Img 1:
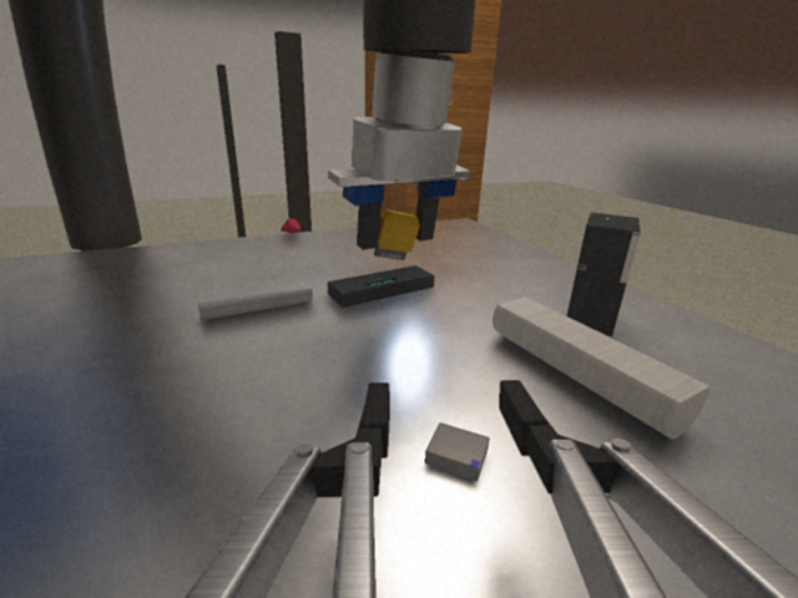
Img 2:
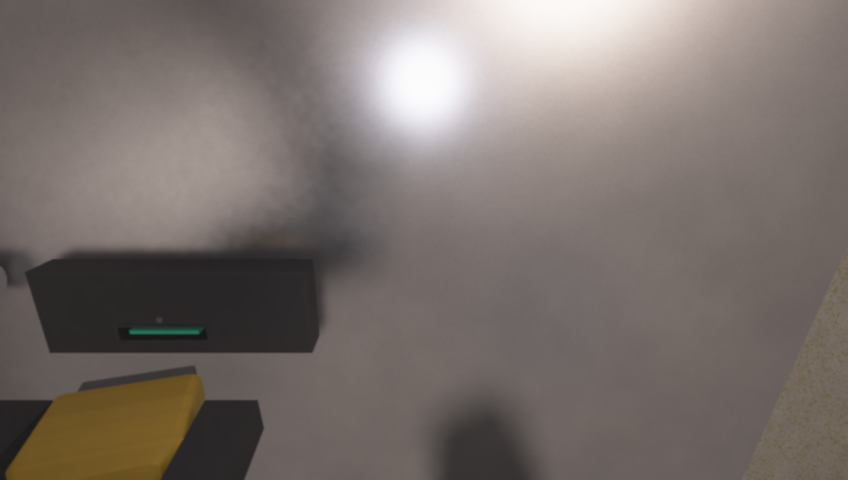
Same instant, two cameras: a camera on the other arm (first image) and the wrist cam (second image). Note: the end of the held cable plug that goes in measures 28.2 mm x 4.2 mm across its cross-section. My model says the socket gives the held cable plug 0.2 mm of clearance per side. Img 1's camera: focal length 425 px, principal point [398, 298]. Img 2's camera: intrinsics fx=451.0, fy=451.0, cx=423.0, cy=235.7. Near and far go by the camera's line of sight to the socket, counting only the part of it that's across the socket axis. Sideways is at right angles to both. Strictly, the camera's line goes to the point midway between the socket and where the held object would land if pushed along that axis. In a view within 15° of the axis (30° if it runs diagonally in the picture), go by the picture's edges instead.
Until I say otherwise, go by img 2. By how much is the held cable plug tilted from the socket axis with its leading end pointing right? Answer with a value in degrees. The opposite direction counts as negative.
-12.9

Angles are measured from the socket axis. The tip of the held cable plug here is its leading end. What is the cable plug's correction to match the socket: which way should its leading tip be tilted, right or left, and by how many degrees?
Right, 12.9 degrees

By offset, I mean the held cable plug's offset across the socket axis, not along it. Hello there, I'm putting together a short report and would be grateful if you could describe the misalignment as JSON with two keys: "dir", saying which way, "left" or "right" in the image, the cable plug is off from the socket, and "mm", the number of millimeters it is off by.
{"dir": "right", "mm": 5}

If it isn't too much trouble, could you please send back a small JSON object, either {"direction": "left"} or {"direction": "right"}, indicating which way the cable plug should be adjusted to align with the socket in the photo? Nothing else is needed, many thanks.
{"direction": "left"}
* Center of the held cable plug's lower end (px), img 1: [389, 257]
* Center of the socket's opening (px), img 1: [382, 281]
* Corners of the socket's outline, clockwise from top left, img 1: [365, 283], [395, 277], [398, 279], [367, 285]
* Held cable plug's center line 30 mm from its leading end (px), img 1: [399, 221]
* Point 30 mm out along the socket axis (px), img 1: [382, 246]
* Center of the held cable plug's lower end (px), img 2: [142, 378]
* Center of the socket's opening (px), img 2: [162, 333]
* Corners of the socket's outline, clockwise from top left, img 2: [117, 327], [205, 327], [207, 339], [120, 339]
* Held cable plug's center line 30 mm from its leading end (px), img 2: [103, 464]
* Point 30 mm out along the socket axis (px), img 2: [100, 394]
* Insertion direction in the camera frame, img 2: [0.00, -0.32, 0.95]
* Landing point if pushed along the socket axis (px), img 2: [179, 339]
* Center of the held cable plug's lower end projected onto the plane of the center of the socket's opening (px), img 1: [388, 281]

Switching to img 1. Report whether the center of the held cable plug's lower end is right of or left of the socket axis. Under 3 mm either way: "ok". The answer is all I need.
Right

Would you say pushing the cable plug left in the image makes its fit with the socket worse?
No
